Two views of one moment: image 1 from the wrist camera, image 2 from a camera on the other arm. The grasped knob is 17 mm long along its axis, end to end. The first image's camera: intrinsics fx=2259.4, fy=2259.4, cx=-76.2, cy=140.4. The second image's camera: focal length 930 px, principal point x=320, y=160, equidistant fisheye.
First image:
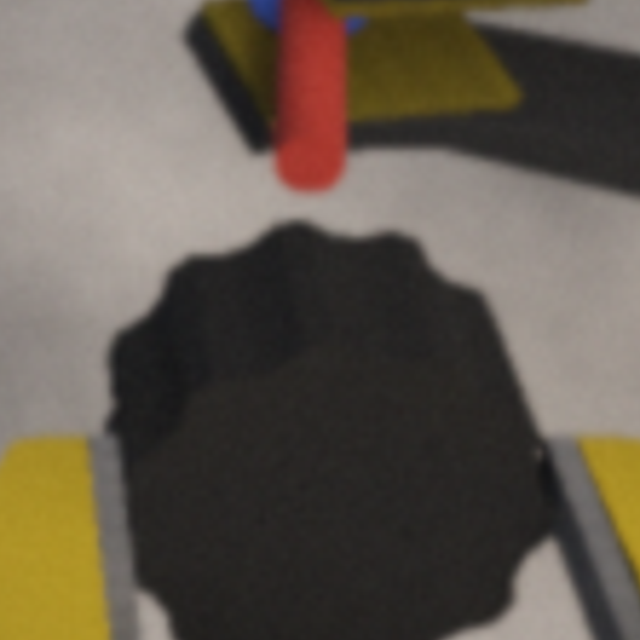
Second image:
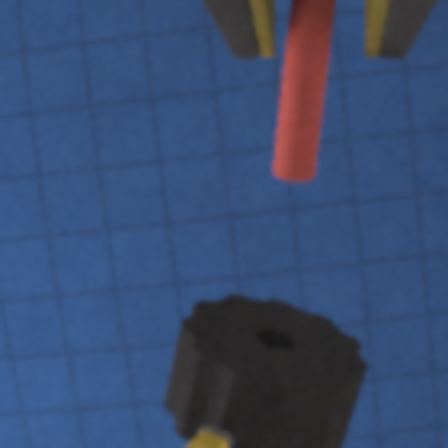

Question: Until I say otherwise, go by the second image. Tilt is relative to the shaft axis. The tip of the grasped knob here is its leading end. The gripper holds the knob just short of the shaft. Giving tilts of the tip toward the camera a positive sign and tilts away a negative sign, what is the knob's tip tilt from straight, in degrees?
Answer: -7°
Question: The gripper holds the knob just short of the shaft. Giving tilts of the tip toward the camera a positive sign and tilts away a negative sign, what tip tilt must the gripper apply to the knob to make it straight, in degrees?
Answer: +7°
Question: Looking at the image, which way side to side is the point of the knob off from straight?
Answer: Right
